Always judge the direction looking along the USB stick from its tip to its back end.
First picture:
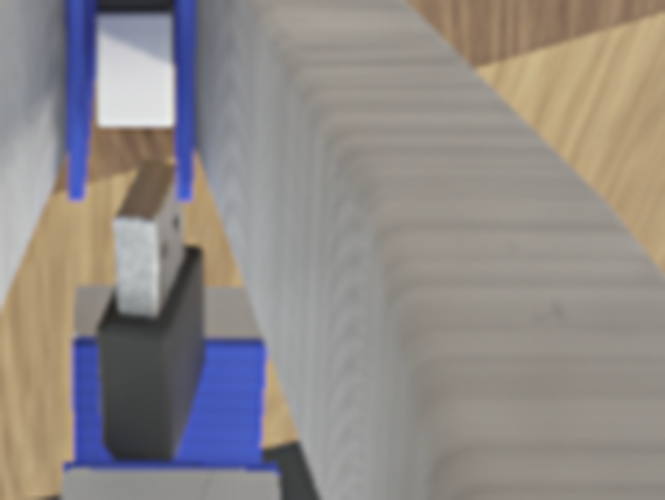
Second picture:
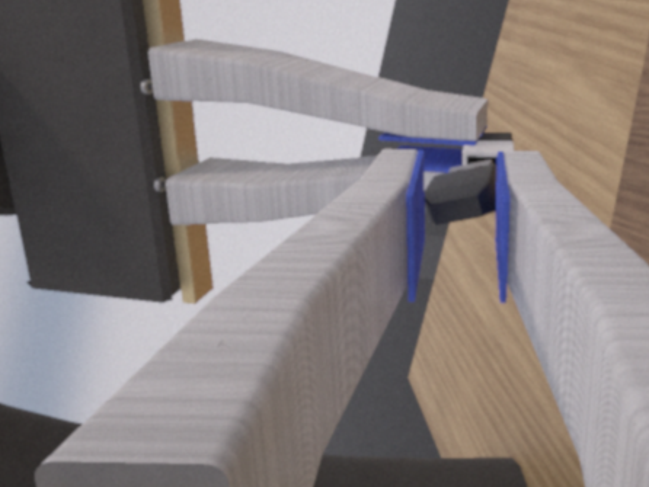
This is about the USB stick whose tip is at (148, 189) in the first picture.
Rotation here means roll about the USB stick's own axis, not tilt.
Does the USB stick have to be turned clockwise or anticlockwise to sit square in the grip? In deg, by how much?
Anticlockwise, 14°
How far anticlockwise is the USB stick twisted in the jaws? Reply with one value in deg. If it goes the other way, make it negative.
-14
